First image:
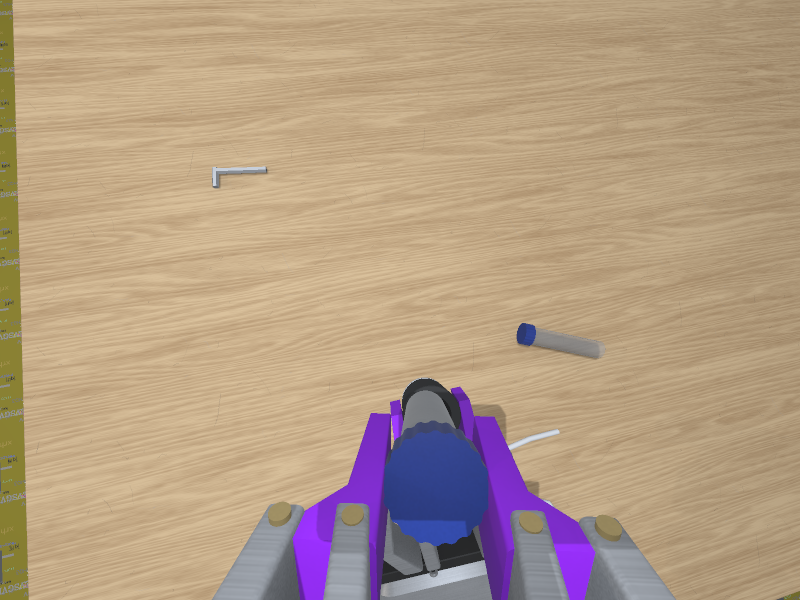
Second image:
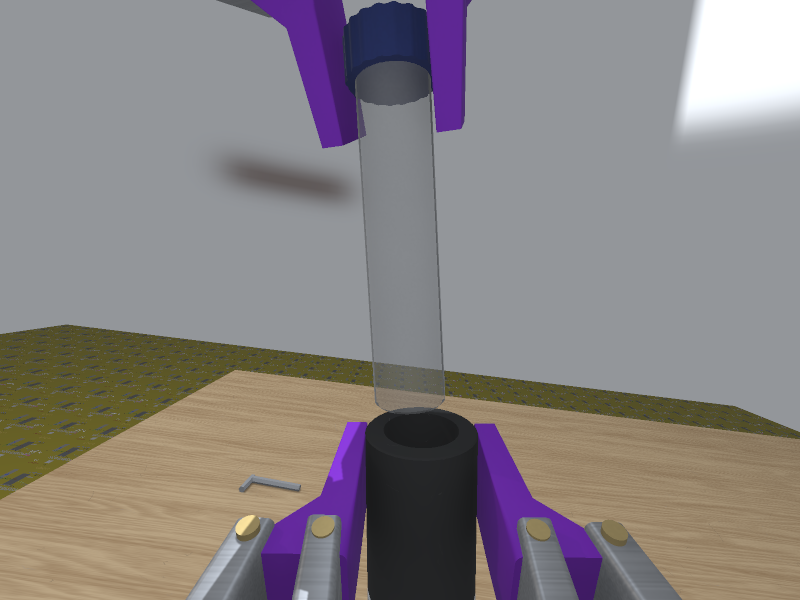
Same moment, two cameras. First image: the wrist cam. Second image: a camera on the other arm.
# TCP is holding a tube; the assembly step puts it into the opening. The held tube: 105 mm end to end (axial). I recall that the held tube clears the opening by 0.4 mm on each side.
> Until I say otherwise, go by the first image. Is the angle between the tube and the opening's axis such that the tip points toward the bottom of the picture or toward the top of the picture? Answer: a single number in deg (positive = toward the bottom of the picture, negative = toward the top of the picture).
0
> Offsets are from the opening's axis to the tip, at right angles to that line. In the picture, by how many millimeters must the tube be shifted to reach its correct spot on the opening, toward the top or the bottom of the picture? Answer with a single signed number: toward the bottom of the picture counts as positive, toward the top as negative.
+3.8 mm
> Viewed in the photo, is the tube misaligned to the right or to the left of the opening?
Left
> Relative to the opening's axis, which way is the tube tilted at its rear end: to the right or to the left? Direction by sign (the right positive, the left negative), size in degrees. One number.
-3
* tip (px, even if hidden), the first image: (425, 410)
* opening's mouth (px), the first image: (431, 415)
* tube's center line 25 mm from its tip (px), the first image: (426, 420)
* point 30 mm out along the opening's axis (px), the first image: (437, 427)
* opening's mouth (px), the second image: (421, 428)
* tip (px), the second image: (410, 401)
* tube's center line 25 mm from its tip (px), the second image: (405, 320)
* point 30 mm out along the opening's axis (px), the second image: (421, 327)
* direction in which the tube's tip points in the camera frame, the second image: [0.05, 0.99, 0.08]
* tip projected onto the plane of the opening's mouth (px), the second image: (410, 421)
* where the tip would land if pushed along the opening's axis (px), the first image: (424, 408)
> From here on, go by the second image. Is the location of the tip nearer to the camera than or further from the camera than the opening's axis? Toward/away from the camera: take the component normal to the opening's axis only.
further
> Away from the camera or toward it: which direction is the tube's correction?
Toward the camera.
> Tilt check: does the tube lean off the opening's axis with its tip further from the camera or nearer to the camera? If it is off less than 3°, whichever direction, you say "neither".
neither
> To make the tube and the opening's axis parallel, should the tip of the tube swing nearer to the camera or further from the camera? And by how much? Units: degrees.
0°
